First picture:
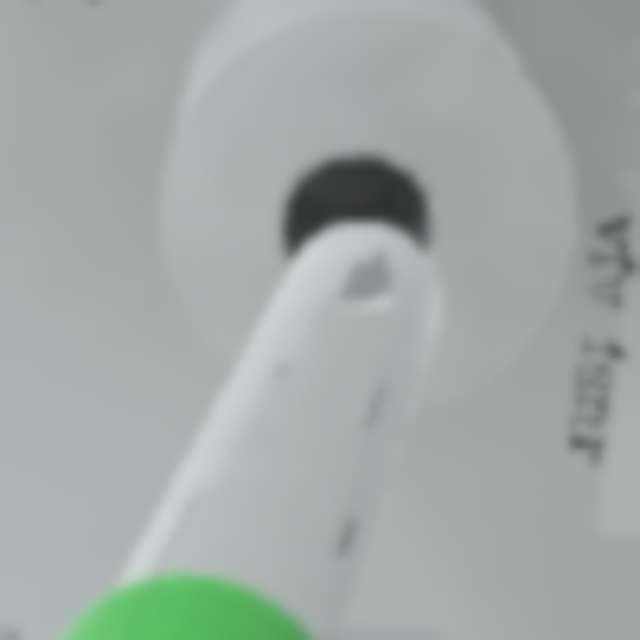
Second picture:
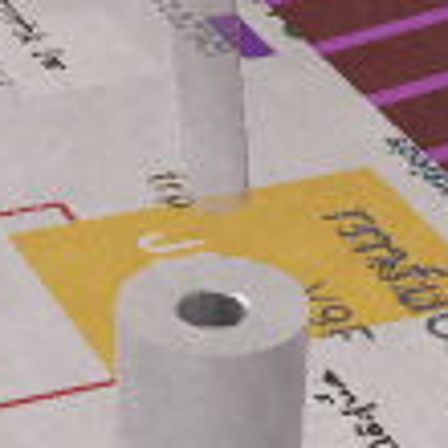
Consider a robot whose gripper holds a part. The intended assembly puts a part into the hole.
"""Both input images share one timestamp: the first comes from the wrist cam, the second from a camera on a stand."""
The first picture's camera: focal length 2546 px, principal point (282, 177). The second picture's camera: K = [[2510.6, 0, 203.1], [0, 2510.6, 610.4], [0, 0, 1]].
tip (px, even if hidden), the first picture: (364, 296)
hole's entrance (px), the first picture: (357, 230)
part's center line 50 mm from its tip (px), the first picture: (295, 465)
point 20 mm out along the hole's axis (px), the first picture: (363, 274)
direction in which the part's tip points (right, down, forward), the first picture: [0.13, -0.20, 0.97]
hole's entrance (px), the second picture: (212, 308)
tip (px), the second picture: (216, 199)
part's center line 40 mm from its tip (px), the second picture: (202, 31)
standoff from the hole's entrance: 26.9 mm
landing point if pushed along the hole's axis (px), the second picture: (213, 309)
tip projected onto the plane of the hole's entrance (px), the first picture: (357, 234)
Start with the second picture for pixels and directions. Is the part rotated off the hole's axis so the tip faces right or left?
right
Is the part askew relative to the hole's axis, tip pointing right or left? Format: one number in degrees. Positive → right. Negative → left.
+6
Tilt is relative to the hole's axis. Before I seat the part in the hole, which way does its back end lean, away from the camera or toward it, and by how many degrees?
Toward the camera, by 4 degrees.
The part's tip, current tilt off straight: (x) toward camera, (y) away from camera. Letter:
y
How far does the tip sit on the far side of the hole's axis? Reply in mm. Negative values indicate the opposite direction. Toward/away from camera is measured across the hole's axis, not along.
-0.4
